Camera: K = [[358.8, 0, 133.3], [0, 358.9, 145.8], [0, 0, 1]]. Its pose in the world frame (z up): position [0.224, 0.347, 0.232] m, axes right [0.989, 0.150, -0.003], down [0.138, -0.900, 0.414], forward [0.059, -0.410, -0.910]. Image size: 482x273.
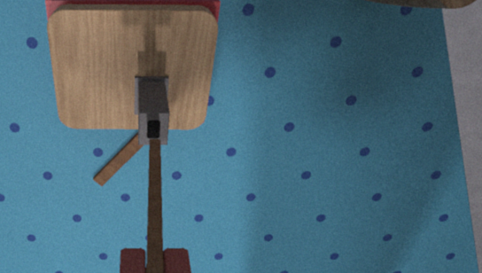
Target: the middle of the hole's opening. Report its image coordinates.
(153,129)
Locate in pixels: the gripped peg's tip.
(154,147)
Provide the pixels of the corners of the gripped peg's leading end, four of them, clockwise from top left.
(149,139), (160,139), (159,155), (148,155)
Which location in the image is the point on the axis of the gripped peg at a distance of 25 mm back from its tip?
(154,185)
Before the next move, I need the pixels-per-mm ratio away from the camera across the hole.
1.8
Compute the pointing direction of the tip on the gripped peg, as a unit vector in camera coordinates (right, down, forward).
[0.05, -0.58, 0.81]
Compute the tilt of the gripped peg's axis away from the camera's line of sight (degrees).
36.0
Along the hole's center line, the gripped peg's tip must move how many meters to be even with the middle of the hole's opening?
0.0102 m
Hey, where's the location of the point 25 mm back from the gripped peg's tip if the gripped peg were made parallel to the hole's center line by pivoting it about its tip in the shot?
(157,184)
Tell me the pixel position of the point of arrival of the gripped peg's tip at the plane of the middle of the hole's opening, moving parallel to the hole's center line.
(153,134)
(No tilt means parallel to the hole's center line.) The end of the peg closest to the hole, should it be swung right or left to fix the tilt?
It should be swung left.
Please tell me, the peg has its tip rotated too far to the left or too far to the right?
Too far to the right.
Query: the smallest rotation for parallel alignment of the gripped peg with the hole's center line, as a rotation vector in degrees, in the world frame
[-1, 2, 0]
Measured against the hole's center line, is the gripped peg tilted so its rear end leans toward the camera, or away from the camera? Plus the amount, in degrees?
0.8° away
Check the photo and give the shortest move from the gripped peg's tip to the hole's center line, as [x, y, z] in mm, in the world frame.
[-0.6, 2.8, 0.5]
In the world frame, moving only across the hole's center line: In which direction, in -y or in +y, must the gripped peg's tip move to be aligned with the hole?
+y
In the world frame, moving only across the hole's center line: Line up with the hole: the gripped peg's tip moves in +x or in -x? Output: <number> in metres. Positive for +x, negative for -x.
-0.0006
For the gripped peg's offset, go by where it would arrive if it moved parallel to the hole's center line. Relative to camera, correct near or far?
Near
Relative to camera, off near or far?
Far
